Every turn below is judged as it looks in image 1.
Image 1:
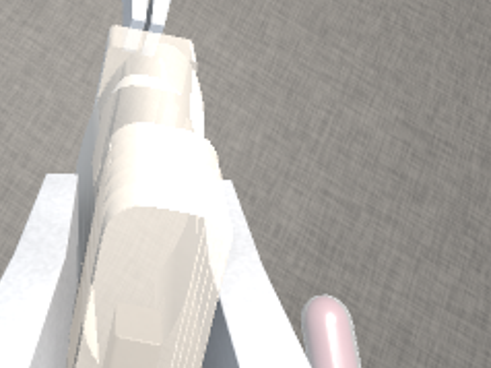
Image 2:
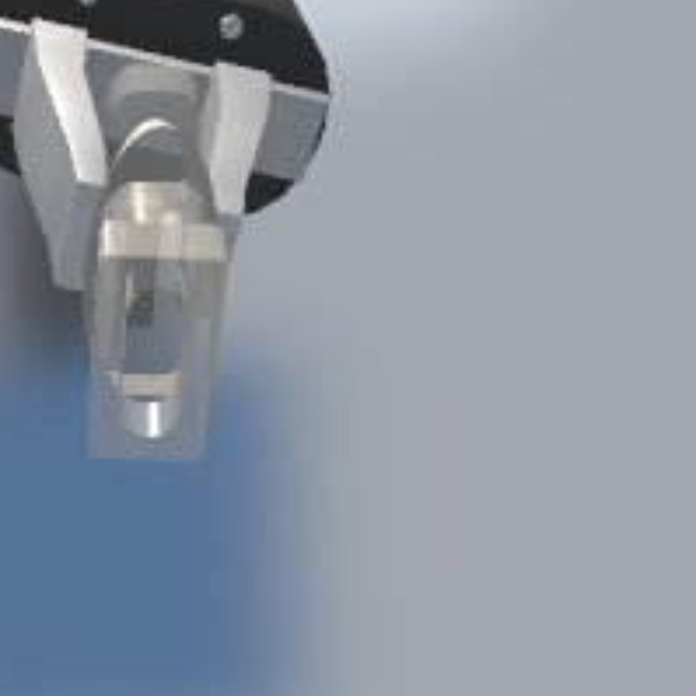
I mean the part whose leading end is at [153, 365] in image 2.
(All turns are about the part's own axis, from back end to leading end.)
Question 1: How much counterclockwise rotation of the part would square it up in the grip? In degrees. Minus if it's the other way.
+10
